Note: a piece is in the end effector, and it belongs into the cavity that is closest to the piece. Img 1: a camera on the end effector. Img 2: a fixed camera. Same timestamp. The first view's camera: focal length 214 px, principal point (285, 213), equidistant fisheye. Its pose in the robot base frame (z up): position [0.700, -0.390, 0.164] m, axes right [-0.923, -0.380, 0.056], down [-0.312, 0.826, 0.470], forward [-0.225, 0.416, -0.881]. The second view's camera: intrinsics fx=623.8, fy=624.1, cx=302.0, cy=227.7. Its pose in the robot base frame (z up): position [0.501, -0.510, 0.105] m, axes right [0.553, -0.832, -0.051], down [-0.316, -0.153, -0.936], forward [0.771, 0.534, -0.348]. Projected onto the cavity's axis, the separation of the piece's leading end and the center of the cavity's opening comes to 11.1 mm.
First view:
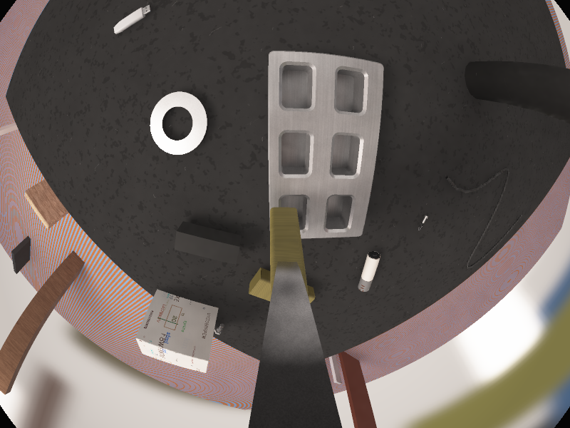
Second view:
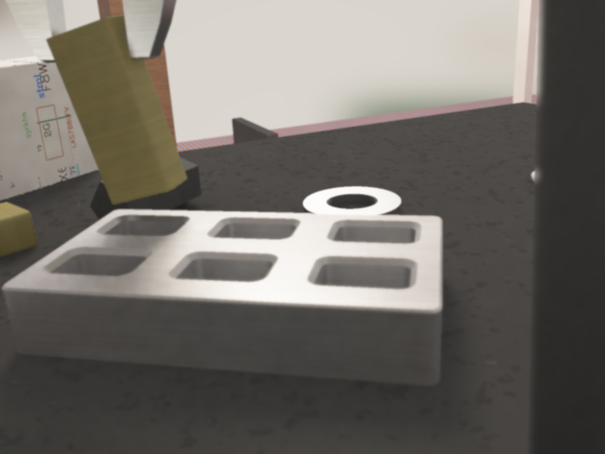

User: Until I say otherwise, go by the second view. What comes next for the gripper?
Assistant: Tilt the piece's rear end 12° right and 7° to the near side, pivoting on its tip. Move the piece 4 mm left and 8 mm to the near side. Then push it straight in.

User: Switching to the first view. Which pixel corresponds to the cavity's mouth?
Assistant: (293, 215)

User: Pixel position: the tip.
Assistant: (282, 222)

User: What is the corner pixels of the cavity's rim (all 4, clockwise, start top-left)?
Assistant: (281, 197), (307, 197), (305, 231), (281, 231)

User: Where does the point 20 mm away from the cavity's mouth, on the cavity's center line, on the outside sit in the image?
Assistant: (296, 229)

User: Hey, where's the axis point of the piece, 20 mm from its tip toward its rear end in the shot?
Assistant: (284, 244)

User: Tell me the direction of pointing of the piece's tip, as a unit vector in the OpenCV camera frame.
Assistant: [-0.05, -0.67, 0.74]

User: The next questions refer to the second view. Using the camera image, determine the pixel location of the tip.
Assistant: (150, 191)

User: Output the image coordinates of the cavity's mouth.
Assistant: (144, 224)

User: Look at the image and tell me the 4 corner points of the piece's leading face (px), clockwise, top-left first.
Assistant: (110, 205), (131, 191), (189, 177), (170, 190)

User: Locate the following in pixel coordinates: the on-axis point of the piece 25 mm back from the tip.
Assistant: (127, 131)

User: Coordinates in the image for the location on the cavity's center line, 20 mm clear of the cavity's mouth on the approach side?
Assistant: (136, 176)

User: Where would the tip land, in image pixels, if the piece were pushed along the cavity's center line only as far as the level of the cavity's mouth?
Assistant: (154, 217)

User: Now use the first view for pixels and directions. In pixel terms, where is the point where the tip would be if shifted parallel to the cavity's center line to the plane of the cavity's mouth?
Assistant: (282, 214)
